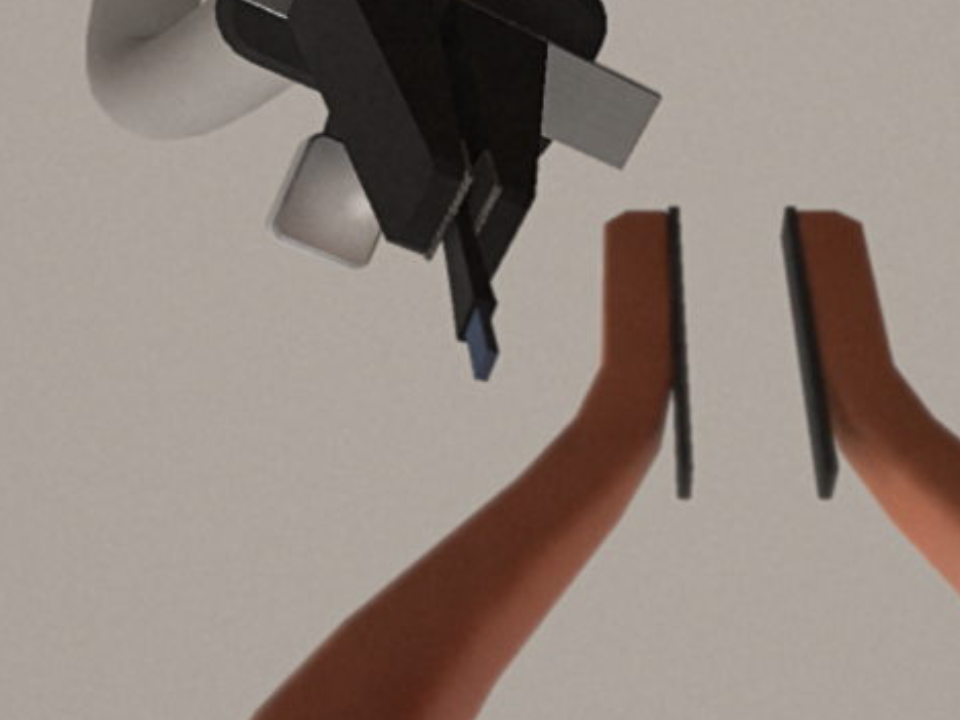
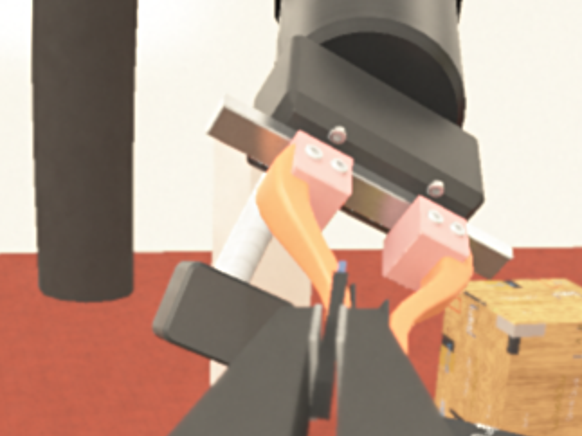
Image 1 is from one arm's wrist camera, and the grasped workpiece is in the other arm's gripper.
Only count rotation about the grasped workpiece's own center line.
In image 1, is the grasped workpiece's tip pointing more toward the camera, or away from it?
Toward
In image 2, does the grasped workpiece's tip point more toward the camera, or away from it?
Away
